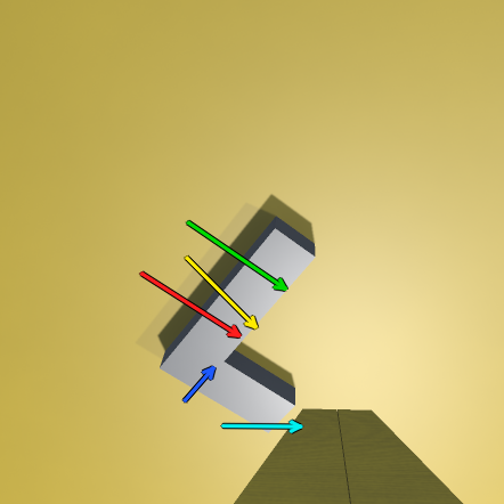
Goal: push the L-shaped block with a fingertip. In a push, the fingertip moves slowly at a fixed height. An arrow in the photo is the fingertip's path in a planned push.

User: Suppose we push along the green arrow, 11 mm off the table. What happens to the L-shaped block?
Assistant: It slides, and turns clockwise by about 30° (seen from above).
